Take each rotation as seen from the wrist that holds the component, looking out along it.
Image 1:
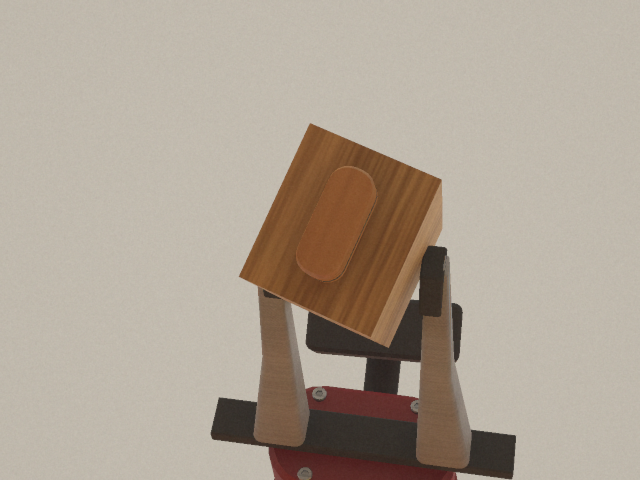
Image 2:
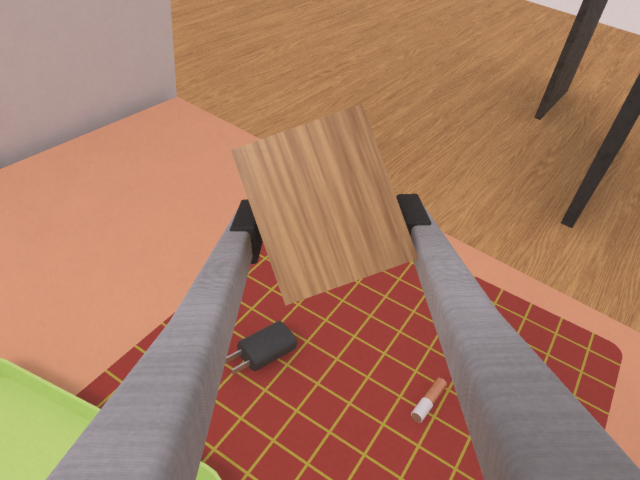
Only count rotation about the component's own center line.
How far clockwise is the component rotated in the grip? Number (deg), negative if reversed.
-18
